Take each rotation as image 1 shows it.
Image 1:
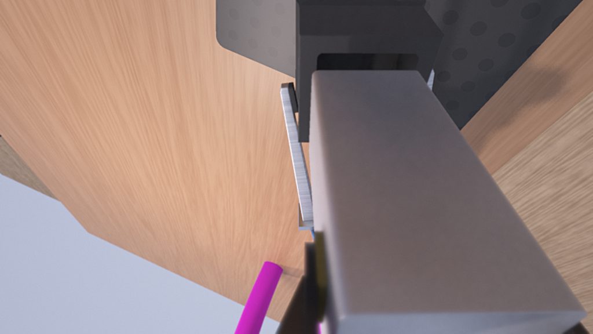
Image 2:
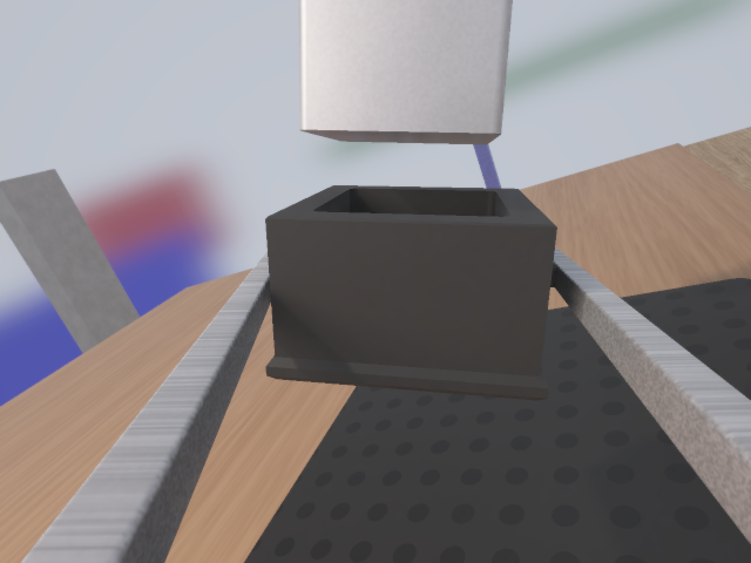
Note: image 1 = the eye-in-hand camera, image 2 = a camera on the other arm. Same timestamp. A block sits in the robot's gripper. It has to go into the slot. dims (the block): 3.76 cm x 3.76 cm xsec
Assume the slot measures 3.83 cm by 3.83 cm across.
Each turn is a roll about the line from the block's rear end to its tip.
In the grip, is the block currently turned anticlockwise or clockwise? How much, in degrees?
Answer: anticlockwise, 0.1 degrees
